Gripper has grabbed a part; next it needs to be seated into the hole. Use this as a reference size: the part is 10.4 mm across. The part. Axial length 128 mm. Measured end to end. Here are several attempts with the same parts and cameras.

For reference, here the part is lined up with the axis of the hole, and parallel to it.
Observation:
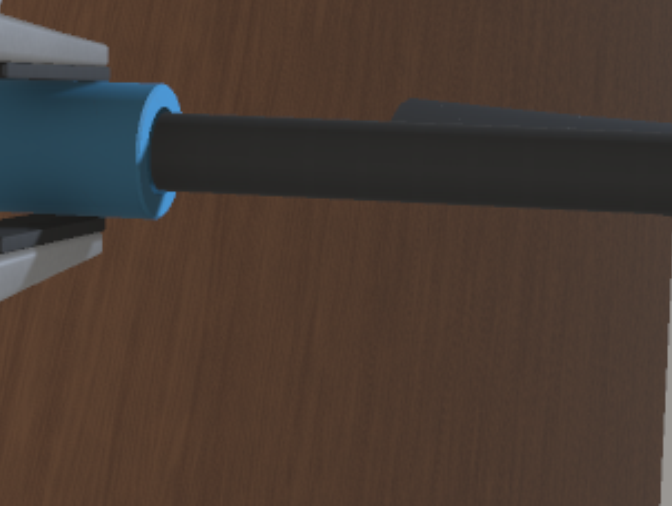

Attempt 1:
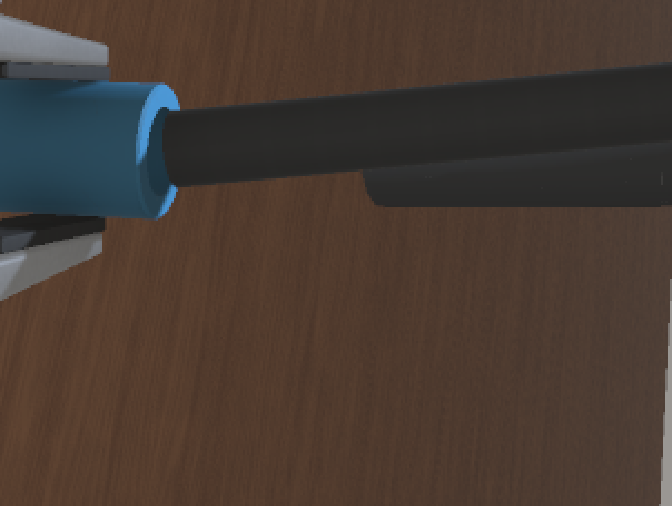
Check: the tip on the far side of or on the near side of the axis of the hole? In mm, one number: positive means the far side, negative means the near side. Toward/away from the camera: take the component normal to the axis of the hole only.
2
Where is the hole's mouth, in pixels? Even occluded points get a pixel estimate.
[162, 151]
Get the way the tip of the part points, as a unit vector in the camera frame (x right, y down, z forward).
[-0.99, 0.10, 0.08]

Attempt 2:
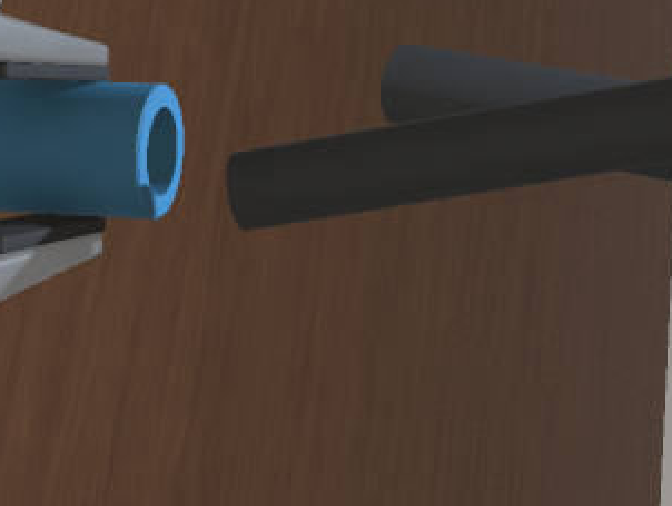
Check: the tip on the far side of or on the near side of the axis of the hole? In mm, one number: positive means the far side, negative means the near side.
-2
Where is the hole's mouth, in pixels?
[162, 151]
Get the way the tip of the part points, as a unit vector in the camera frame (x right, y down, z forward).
[-0.97, 0.17, 0.15]

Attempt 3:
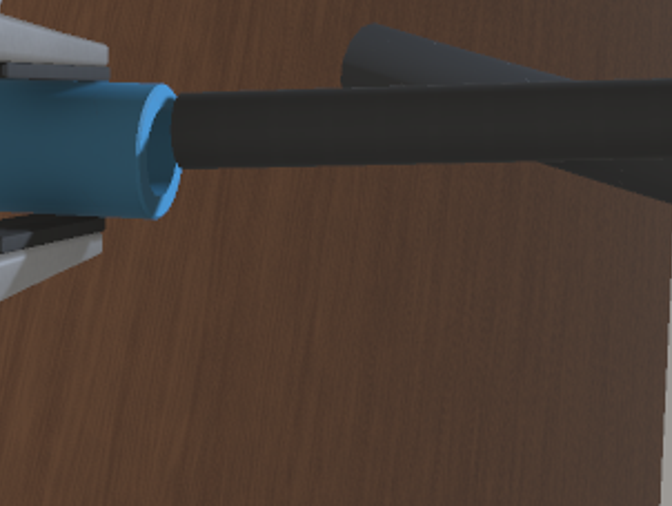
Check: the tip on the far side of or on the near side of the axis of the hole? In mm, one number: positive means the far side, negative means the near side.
3
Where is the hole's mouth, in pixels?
[162, 151]
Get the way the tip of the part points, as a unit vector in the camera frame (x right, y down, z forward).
[-0.99, 0.03, 0.11]

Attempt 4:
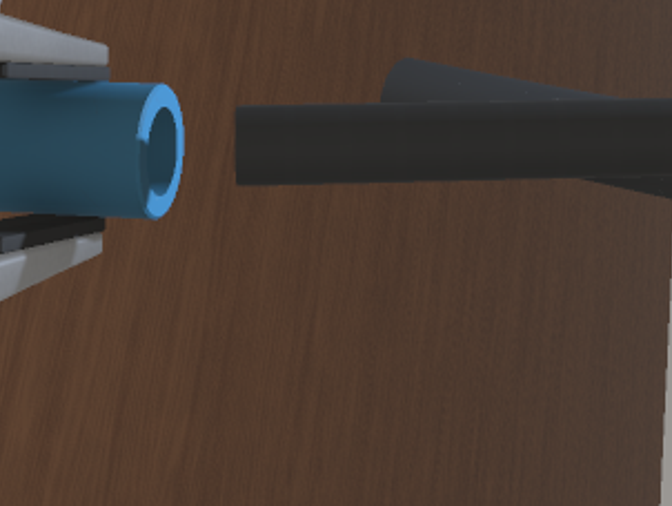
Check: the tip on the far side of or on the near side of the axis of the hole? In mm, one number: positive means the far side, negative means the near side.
-4
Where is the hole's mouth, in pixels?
[162, 151]
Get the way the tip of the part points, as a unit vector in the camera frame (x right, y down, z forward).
[-0.99, 0.01, -0.10]

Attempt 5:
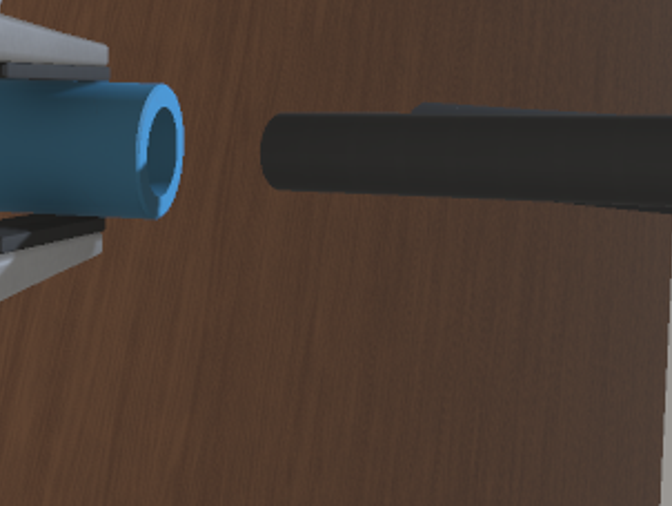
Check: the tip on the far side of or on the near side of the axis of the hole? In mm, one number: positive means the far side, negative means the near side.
2
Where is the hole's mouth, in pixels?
[162, 151]
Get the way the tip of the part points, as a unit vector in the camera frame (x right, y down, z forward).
[-0.88, 0.01, 0.47]

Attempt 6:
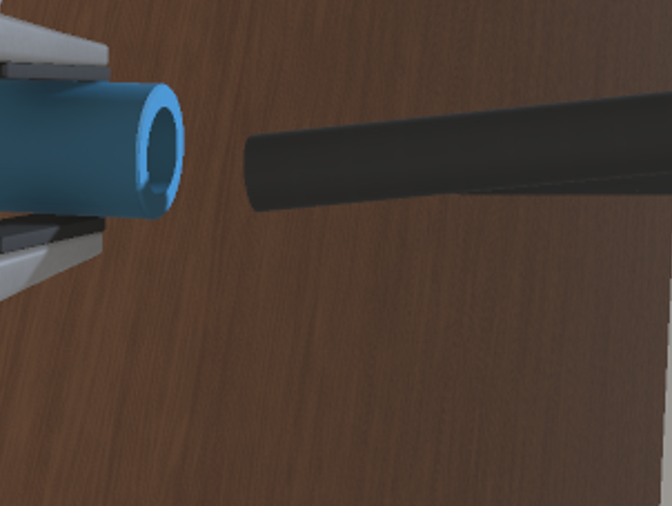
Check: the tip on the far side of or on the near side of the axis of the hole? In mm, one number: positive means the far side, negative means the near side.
3
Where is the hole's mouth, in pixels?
[162, 151]
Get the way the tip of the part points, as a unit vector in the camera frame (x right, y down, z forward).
[-0.98, 0.11, 0.14]

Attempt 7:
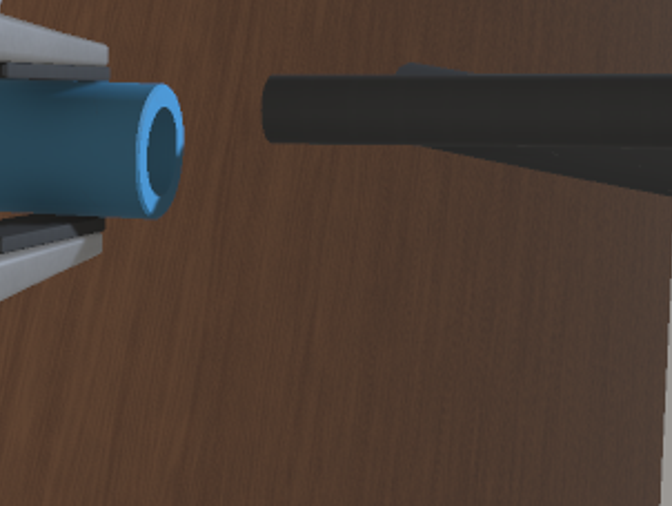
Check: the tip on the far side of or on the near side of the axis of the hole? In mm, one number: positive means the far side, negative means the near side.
22
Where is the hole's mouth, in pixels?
[162, 151]
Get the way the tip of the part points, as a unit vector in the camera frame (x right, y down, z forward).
[-0.97, 0.00, 0.23]
